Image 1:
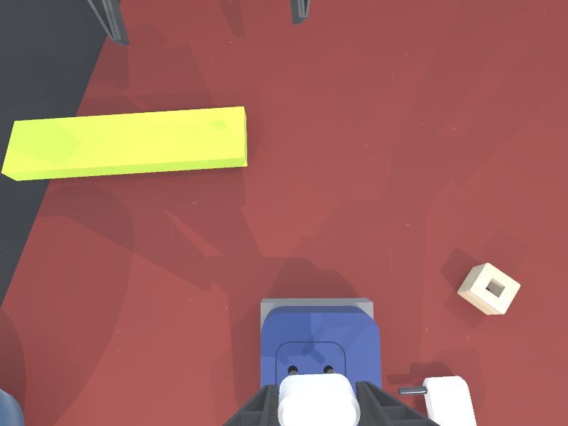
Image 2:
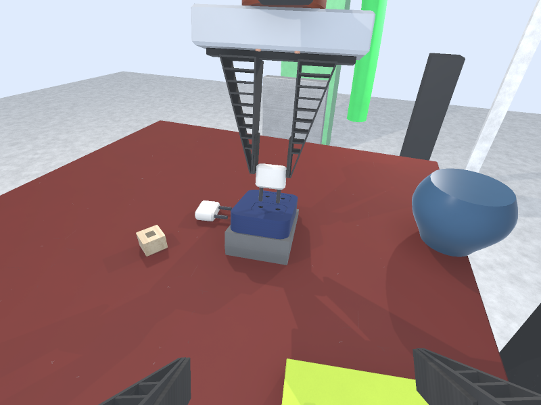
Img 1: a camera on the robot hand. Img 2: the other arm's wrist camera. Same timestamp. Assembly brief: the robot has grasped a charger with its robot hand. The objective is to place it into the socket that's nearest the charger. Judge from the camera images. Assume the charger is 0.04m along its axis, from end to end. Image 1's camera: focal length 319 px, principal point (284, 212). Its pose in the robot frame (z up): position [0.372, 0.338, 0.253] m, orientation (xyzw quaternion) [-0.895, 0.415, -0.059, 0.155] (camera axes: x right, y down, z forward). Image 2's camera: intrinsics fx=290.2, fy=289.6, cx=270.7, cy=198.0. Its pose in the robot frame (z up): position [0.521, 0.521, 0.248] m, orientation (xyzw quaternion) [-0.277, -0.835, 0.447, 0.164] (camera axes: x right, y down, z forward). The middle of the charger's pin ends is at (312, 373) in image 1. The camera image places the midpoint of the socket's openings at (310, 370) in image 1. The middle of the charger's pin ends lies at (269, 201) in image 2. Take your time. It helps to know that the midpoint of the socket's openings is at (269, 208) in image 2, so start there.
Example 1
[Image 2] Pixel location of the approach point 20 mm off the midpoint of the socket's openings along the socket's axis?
(270, 190)

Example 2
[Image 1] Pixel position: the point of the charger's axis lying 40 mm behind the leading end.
(319, 415)

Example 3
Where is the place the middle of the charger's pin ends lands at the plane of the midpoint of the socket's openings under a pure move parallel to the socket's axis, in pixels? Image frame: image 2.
(268, 208)

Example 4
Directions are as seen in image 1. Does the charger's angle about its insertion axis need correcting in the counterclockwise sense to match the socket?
No.

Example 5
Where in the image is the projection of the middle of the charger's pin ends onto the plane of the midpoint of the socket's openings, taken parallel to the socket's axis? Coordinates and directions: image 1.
(311, 368)

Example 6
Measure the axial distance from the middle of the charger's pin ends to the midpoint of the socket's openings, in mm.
8 mm

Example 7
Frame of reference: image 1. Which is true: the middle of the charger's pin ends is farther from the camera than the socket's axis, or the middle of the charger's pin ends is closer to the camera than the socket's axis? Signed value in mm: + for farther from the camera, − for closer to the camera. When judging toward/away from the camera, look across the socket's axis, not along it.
-1

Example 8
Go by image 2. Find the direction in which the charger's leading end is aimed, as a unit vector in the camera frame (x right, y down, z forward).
[-0.07, 0.94, 0.35]

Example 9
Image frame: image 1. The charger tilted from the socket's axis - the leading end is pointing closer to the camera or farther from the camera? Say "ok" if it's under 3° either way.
ok

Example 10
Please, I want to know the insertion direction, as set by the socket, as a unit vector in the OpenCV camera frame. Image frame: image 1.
[0.02, 0.11, 0.99]

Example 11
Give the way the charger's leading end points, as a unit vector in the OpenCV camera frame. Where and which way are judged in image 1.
[0.02, 0.11, 0.99]

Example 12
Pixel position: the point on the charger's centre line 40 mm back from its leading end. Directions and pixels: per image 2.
(271, 166)
